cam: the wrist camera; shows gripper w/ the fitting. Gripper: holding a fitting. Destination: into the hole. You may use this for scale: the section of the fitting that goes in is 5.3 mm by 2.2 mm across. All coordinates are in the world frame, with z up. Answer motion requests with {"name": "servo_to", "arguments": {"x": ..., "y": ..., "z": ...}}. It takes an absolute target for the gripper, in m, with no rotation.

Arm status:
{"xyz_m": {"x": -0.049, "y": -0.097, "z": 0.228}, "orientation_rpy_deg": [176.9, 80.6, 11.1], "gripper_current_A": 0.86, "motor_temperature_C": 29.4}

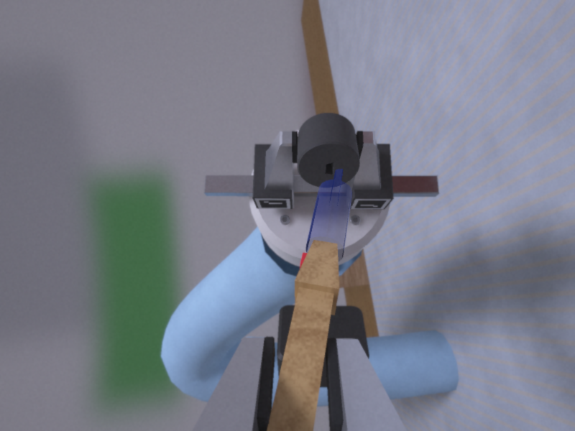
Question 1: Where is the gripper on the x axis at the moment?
-0.049 m
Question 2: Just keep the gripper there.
{"name": "servo_to", "arguments": {"x": -0.049, "y": -0.097, "z": 0.228}}
